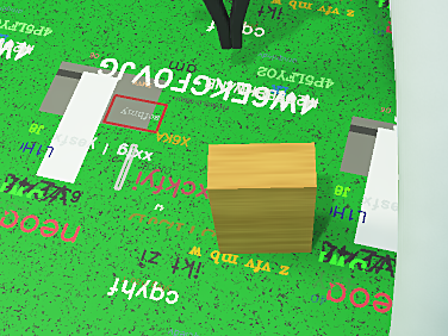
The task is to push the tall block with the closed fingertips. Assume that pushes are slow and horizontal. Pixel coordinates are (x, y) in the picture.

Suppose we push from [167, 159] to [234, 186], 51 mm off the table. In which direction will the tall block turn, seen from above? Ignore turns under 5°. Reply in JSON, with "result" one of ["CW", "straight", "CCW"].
{"result": "straight"}
